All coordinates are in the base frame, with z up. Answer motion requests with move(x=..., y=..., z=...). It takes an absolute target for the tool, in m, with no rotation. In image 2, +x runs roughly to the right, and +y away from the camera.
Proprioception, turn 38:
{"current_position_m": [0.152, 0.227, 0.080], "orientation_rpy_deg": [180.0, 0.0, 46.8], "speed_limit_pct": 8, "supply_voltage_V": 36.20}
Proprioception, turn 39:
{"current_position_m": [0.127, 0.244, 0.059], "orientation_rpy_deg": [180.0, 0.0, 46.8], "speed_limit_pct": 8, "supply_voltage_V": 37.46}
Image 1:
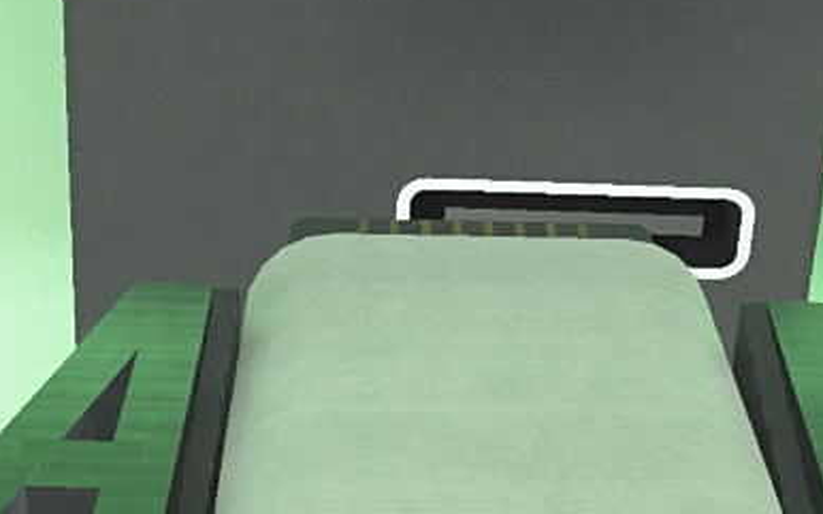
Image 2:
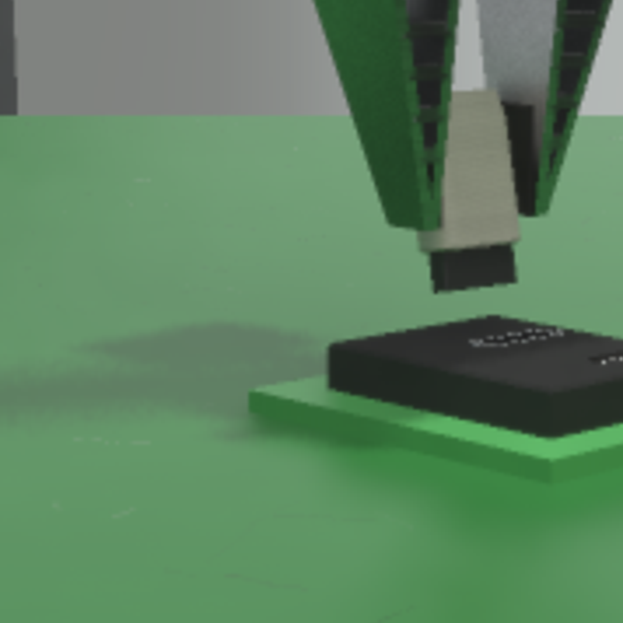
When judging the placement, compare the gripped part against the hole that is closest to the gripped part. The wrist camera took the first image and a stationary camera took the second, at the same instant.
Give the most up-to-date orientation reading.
[180.0, 0.0, 46.8]

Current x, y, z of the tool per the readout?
[0.127, 0.244, 0.059]

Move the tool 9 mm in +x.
move(x=0.136, y=0.244, z=0.059)

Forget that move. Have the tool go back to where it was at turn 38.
move(x=0.152, y=0.227, z=0.080)
